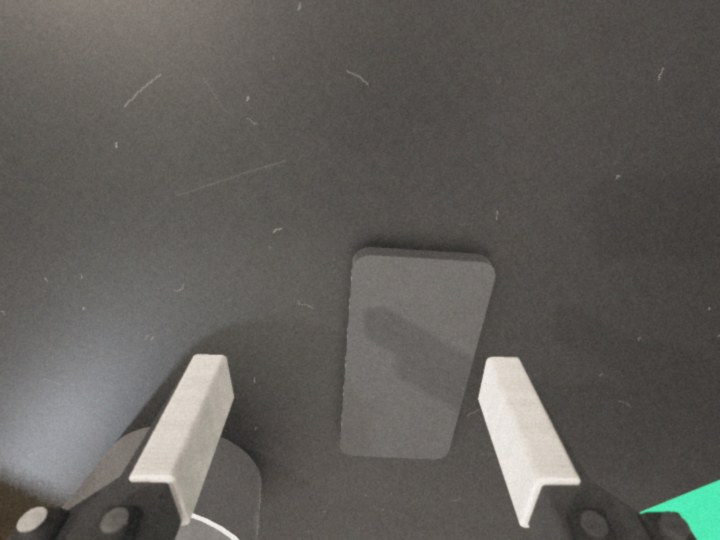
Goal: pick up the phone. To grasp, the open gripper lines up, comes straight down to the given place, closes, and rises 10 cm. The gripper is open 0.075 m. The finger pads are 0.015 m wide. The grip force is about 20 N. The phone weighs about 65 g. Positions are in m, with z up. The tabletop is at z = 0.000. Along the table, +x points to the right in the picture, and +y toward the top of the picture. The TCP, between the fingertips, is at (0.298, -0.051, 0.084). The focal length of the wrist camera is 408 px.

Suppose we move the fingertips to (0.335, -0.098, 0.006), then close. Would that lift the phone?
No

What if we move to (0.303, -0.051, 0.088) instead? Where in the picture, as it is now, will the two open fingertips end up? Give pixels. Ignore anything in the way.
(244, 385) and (501, 387)

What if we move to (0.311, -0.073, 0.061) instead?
(292, 375) and (492, 377)
